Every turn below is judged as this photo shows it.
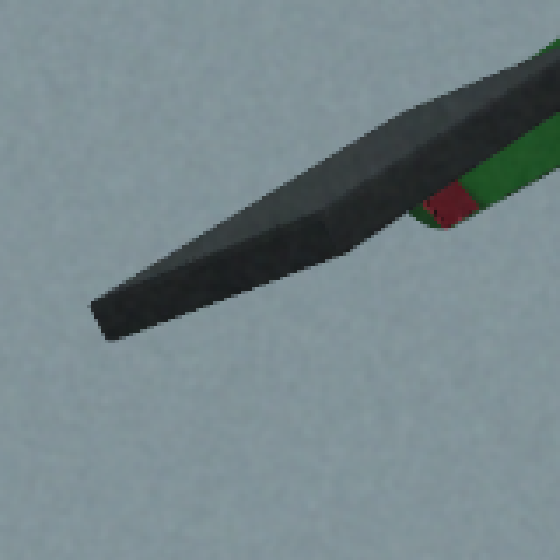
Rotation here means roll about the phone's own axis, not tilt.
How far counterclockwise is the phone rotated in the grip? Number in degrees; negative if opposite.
-17
